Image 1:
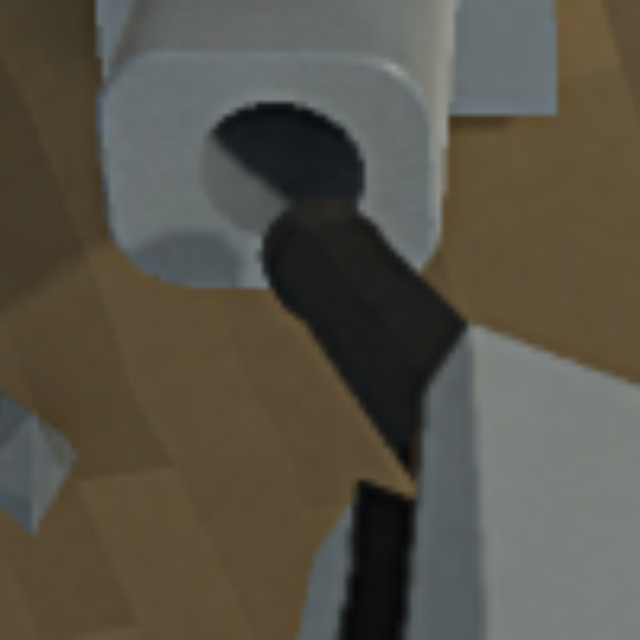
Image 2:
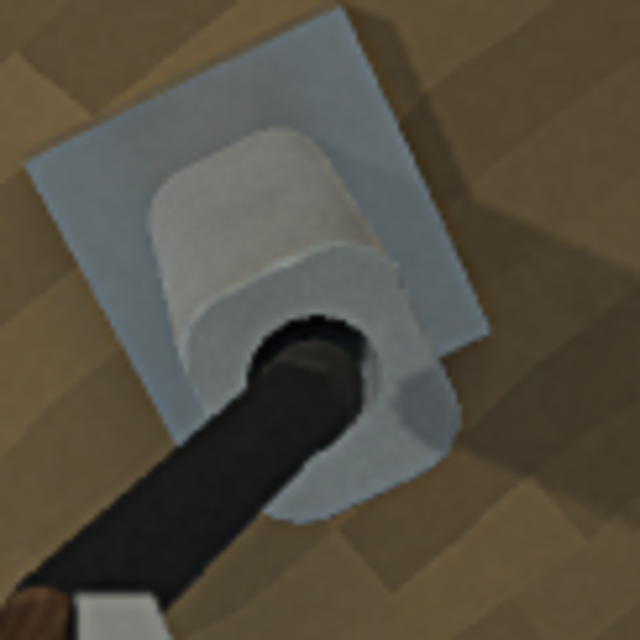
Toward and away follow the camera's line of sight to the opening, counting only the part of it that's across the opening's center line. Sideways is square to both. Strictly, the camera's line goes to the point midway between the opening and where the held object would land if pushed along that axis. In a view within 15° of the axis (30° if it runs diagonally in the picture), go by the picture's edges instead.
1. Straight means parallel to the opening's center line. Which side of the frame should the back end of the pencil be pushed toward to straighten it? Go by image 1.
Left
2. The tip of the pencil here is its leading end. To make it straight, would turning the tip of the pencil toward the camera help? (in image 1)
Yes
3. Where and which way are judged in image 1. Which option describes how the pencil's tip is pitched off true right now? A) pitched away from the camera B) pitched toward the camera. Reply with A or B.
A
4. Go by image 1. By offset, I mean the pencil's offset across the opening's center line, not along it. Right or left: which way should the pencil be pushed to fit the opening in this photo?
It should be pushed to the left.
